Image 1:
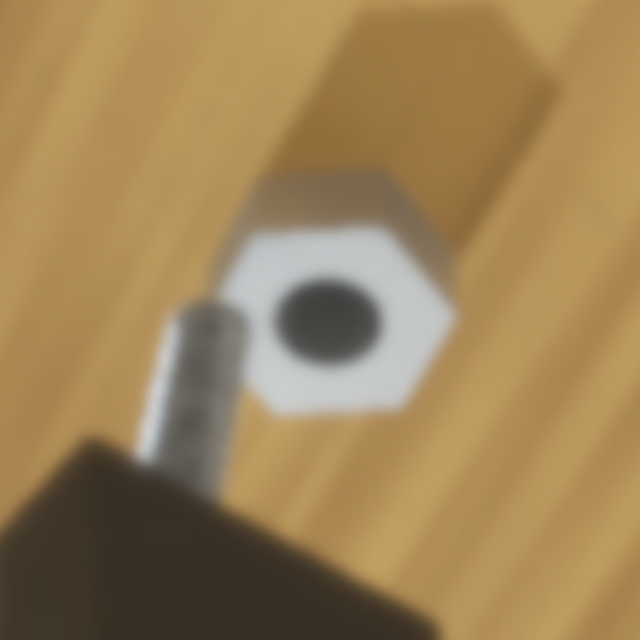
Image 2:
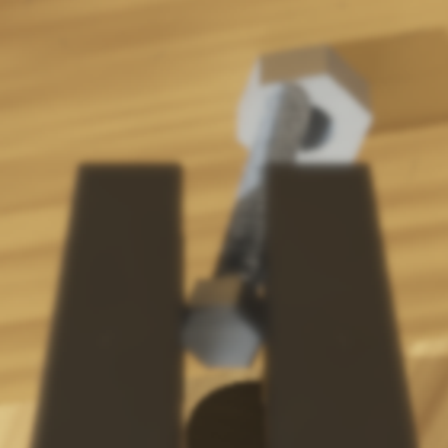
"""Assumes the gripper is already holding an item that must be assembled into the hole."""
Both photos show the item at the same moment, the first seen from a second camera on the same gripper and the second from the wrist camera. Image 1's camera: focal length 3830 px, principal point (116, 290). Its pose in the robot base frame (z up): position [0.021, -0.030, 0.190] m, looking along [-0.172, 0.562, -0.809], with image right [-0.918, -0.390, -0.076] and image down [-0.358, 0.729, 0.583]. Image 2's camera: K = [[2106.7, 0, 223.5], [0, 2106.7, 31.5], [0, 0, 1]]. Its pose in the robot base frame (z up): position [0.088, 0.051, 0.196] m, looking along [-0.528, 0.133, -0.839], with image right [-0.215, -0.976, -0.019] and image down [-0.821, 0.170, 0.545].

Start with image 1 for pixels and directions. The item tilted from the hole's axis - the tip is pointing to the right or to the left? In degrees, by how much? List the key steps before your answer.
Tip at (213, 323)
10 mm back along its center line: (181, 477)
If it were straight, that would be at (201, 455)
The difference has a component of 19.4 px to the left
At about 22.22 px/mm, that's 19.4 / 22.22 = 0.9 mm
Its tail end leans asin(0.9 / 10) = 5° that way, so its tip points to the right
Answer: 5° right

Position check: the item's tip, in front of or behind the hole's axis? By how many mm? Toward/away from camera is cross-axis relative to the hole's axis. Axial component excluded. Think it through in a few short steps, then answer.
Image 1: tip at (213, 323), hole at (328, 322)
Image 2: tip at (290, 98), hole at (304, 128)
Let g be the gap along the axis, d the offset away from image 1's camera, and s the offset to the right in image 1
s ≈ -5.4 mm
In image 1 it looks 0.3 mm out along the axis: 0.59 g + 0.81 d + 0.02 s = 0.3
In image 2 it looks -1.2 mm across the axis (right is positive): -0.86 d + 0.52 s = -1.2
Solving: g = 3.3 mm, d = -1.9 mm
Answer: 1.9 mm in front

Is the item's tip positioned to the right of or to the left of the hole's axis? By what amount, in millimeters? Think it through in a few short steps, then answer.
Tip at (213, 323), hole at (328, 322)
Gap along the axis ≈ 3.3 mm
Pushed straight in, it lands at (217, 283)
Its miss has a component of 112.9 px to the left
Scale that way ≈ 20.95 px/mm
Offset = 112.9 / 20.95 = 5.4 mm
Answer: 5.4 mm left

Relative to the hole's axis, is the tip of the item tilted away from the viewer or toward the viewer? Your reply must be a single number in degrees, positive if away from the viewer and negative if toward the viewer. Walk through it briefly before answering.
If it were straight, the item would be seen about 36° from end-on
It's seen about 45° from end-on
Its tail end leans 45 - 36 = 9° away from the viewer, so its tip points toward the viewer
Answer: -9
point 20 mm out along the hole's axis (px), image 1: (313, 593)
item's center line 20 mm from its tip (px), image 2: (248, 242)
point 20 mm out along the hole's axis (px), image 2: (308, 271)
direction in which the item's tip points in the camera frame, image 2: [0.19, -0.54, 0.82]
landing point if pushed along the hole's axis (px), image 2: (289, 77)

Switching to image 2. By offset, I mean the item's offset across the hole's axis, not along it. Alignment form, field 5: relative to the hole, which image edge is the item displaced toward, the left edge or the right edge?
Left edge

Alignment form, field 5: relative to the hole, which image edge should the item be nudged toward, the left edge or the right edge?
Right edge
